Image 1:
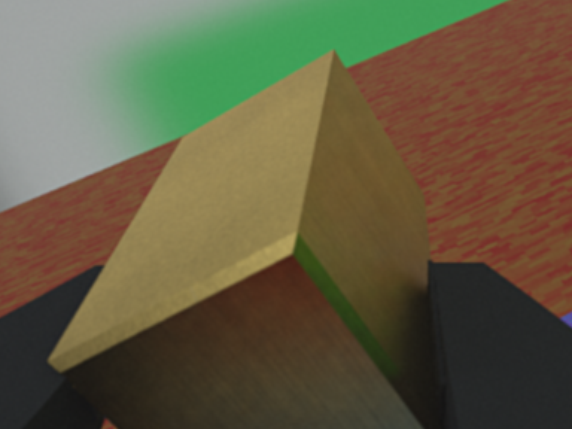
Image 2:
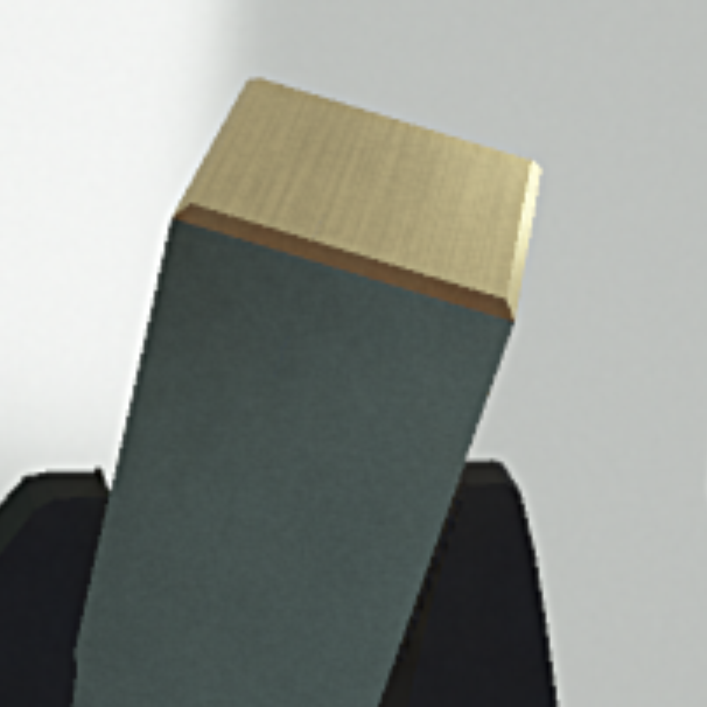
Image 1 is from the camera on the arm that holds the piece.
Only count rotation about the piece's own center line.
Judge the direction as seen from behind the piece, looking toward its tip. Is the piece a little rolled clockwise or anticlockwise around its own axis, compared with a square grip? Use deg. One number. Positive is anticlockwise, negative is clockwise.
29.6
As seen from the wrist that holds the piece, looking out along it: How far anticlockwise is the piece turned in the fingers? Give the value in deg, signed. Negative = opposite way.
29.6
